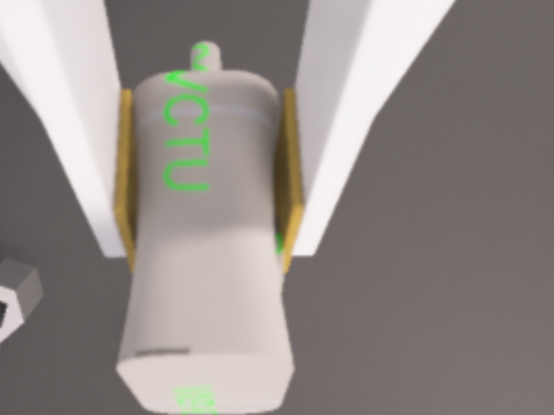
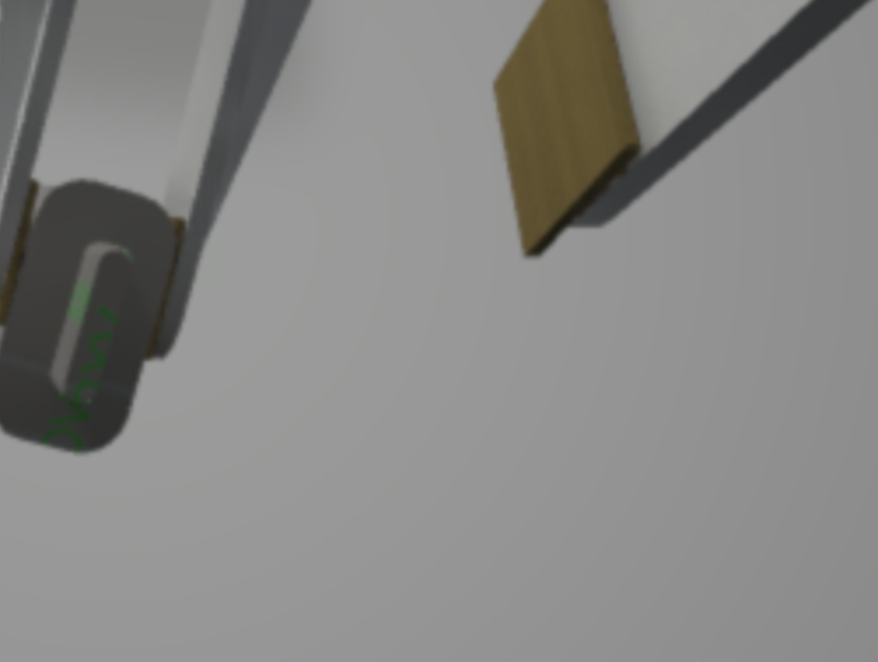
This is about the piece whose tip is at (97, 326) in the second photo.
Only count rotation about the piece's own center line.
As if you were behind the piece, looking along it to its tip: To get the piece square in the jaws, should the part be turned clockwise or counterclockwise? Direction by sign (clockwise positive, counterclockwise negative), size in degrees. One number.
1.8
